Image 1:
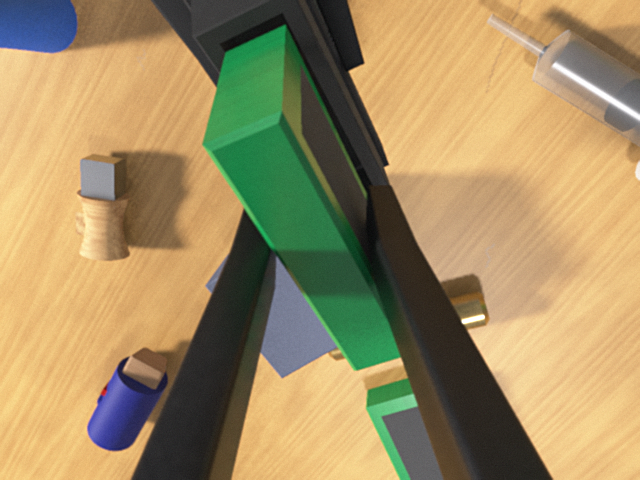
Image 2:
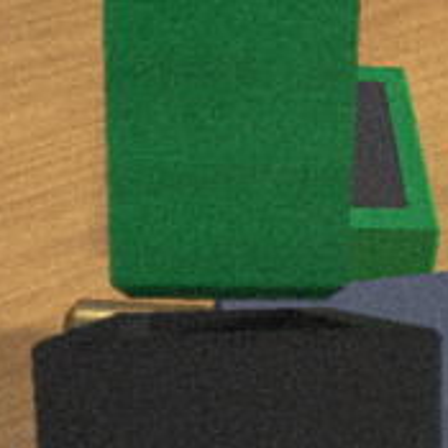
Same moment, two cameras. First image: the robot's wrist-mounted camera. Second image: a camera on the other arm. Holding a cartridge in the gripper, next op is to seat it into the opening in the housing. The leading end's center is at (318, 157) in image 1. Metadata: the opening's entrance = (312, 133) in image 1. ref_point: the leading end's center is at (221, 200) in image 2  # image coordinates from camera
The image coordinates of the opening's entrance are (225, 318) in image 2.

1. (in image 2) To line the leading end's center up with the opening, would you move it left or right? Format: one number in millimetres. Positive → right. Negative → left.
0.0
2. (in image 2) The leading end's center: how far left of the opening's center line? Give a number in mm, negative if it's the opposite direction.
0.0
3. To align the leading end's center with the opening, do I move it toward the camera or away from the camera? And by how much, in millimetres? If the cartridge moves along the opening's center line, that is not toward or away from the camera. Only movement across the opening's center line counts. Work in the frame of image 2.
Away, 0.1 mm
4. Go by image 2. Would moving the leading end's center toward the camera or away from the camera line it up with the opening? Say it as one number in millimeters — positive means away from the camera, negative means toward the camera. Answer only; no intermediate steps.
0.1
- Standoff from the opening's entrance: 8.2 mm
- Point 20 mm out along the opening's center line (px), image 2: (216, 22)
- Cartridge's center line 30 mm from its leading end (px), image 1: (323, 246)
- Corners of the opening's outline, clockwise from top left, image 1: (219, 43), (282, 12), (378, 196), (332, 215)
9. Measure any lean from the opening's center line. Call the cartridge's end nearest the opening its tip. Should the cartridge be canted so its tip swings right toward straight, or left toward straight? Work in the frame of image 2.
Right
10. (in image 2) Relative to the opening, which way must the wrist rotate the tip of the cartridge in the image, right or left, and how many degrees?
Right, 2 degrees
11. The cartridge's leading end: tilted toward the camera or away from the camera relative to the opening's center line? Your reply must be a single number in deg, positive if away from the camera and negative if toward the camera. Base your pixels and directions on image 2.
14
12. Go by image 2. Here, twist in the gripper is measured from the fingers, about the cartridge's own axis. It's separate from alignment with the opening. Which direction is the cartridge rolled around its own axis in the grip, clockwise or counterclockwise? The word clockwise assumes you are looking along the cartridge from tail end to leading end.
Counterclockwise
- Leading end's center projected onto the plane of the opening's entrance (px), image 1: (312, 132)
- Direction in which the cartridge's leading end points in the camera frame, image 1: [-0.05, -0.63, 0.77]
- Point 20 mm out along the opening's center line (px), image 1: (327, 197)
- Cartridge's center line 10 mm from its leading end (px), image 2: (222, 49)
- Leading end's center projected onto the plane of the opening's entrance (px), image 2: (225, 318)
